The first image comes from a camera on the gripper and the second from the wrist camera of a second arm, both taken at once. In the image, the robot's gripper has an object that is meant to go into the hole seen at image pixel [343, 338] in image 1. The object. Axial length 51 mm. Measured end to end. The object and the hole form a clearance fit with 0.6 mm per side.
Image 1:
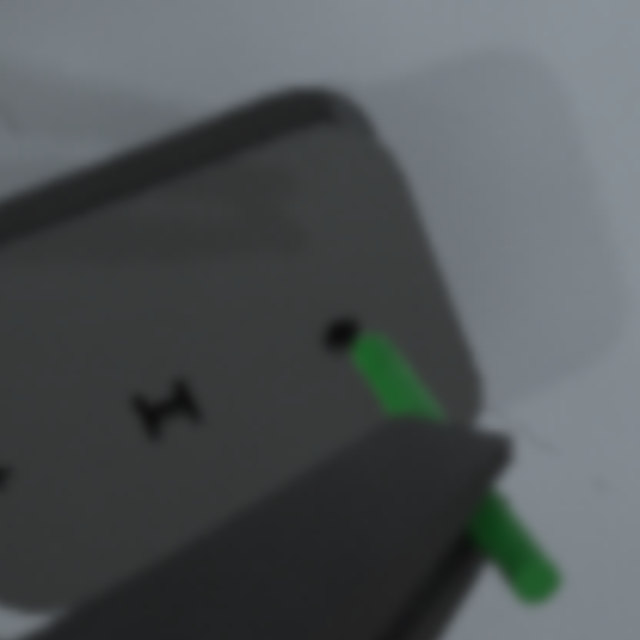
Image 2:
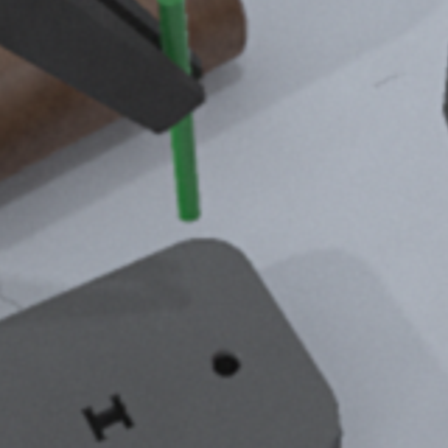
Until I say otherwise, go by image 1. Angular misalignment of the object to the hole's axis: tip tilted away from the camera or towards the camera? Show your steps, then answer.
Tip at (373, 351)
50 mm back along its center line: (531, 575)
If it were straight, that would be at (528, 634)
The difference has a component of 47.7 px towards the camera
At about 7.85 px/mm, that's 47.7 / 7.85 = 6.1 mm
Its rear end leans asin(6.1 / 50) = 7° that way, so its tip points away from the camera
=> Away

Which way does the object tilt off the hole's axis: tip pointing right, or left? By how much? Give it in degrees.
Left, 3 degrees

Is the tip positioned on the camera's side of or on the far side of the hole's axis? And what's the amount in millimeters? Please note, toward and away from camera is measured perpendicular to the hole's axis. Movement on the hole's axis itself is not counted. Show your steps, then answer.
Image 1: tip at (373, 351), hole at (343, 338)
Image 2: tip at (189, 214), hole at (226, 362)
Let g be the gap along the axis, d the offset away from image 1's camera, and s the offset to the right in image 1
s ≈ 2.4 mm
In image 1 it looks 2.8 mm out along the axis: 0.57 g + 0.82 d - 0.01 s = 2.8
In image 2 it looks 27.9 mm out along the axis: 0.51 g - 0.76 d + 0.4 s = 27.9
Solving: g = 28.5 mm, d = -16.3 mm
=> Camera's side, 16.3 mm
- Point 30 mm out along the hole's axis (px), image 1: (409, 466)
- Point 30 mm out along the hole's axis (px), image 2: (221, 276)
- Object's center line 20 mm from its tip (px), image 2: (182, 136)
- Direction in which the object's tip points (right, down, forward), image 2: [0.04, 0.76, 0.65]
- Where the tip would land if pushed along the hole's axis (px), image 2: (196, 298)
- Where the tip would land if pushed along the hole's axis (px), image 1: (313, 237)

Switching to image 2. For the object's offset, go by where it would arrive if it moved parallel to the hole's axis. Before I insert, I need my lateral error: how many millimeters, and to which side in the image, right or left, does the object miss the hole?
5.1 mm, left

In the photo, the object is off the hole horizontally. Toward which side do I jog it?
The right side

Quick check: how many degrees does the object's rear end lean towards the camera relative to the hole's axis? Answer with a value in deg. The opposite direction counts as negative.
-8
